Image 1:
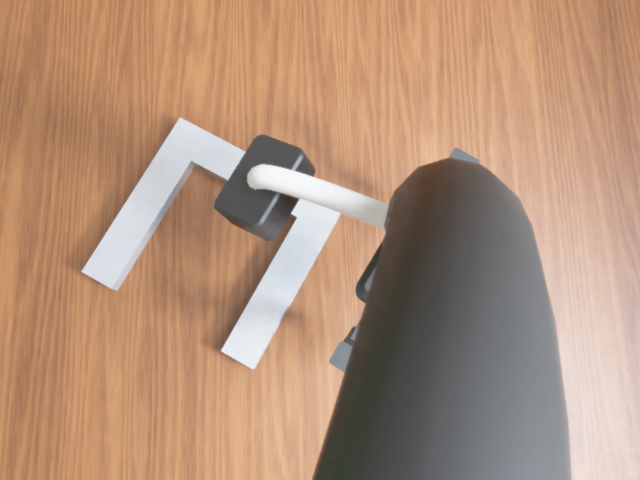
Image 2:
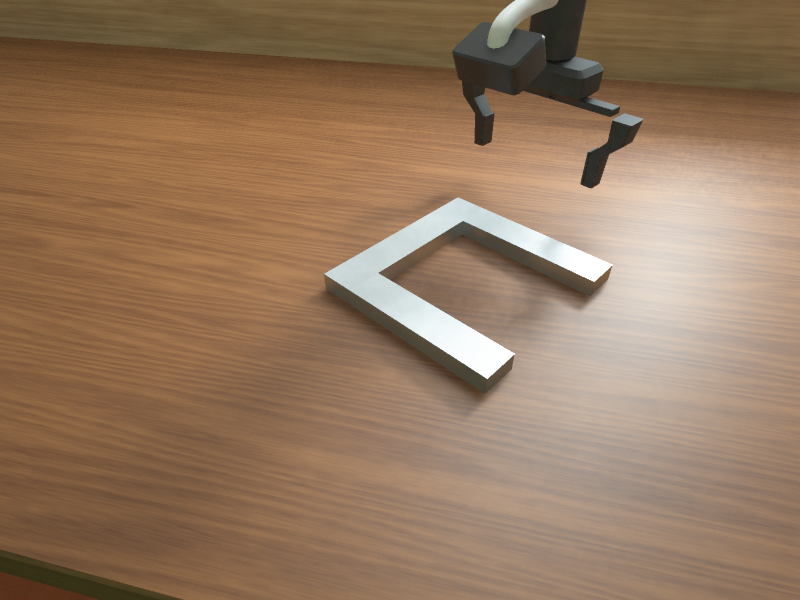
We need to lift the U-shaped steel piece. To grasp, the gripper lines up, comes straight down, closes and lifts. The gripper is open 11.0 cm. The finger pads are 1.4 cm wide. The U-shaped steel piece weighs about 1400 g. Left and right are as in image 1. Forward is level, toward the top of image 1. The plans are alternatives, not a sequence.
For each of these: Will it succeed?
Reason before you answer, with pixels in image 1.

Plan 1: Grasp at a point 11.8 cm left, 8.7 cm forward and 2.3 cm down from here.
Open fingertips: [216, 229] and [285, 123]
Their height above the table: 1.8 cm
Way in: clear.
Between the pads: nothing. They close 0.3 cm short of it.
Answer: No

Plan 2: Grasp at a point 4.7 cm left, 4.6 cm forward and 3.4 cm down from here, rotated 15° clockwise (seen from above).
Open fingertips: [287, 269] and [379, 183]
Their height above the table: 0.6 cm
Way in: a finger hits the U-shaped steel piece at [291, 275].
Answer: No
